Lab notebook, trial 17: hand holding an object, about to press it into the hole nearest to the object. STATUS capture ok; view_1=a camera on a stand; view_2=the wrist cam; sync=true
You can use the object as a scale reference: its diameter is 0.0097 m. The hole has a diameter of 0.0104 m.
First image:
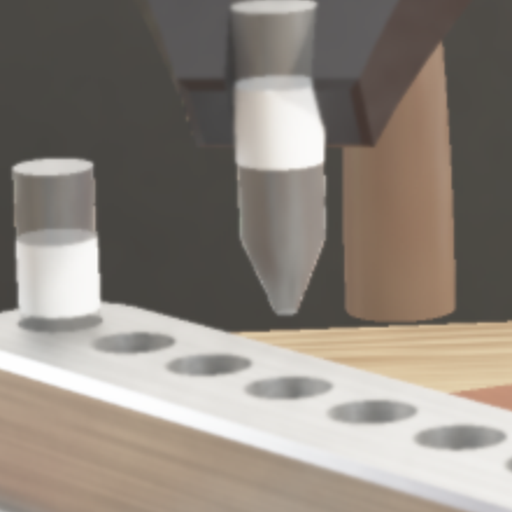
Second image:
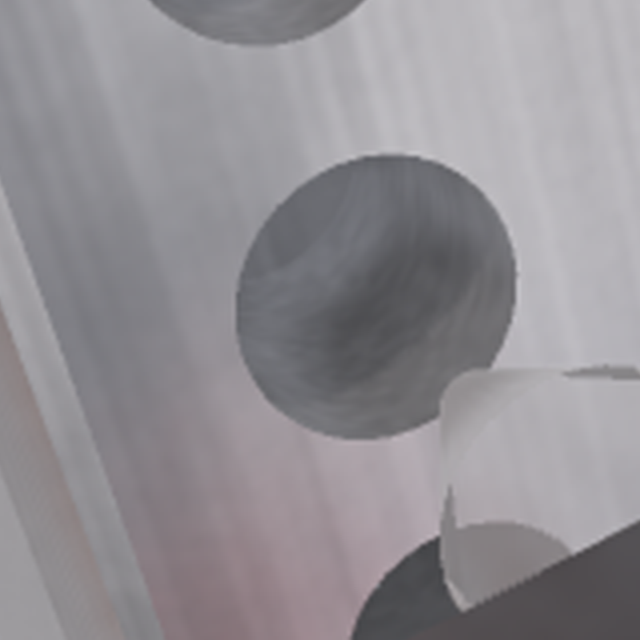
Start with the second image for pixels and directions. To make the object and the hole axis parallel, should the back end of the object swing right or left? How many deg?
0°

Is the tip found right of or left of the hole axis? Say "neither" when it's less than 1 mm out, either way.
neither

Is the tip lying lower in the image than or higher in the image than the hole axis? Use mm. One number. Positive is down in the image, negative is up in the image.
0.2
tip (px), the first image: (286,312)
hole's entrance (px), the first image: (288,387)
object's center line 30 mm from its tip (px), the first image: (276,50)
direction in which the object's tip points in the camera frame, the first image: [0.03, 0.97, 0.23]
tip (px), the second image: (474,404)
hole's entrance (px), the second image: (379,300)
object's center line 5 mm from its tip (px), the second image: (537,466)
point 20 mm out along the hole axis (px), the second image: (628,541)
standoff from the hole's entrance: 8.8 mm
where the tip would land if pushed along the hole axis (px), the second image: (375,307)
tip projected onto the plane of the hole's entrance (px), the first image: (288,387)
